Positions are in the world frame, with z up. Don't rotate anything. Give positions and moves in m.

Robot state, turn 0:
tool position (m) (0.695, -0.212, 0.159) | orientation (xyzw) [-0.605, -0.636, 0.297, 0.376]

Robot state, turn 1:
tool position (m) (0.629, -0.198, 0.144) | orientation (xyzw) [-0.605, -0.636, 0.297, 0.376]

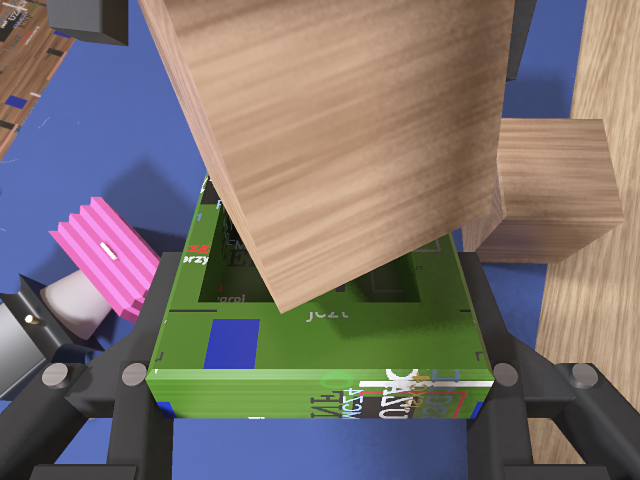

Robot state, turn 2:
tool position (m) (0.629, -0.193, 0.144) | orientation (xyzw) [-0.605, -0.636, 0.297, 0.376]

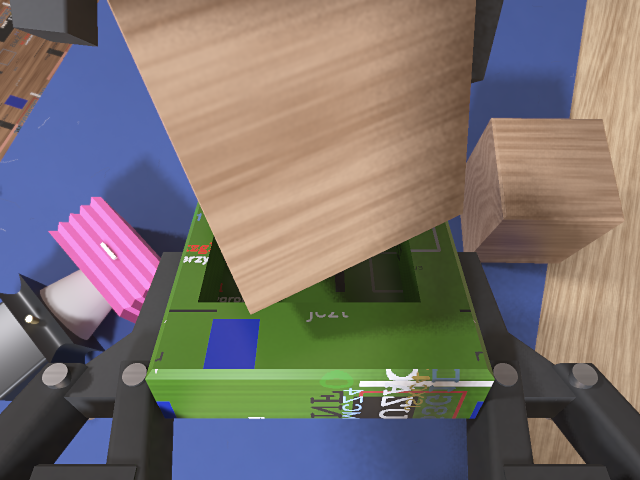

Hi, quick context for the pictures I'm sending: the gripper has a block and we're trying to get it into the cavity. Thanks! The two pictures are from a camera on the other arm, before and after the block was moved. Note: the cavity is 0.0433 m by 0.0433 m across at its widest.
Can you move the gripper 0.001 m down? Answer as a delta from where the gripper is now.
(0.000, 0.000, -0.001)
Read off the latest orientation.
[-0.605, -0.636, 0.297, 0.376]
